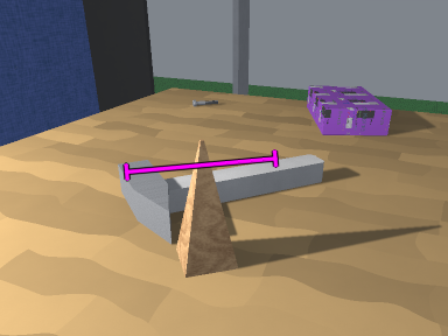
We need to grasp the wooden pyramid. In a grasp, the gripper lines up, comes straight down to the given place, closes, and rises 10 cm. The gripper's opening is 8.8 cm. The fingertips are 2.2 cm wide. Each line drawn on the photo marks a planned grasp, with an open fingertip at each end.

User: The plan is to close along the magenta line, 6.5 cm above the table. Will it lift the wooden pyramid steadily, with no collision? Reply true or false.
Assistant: true
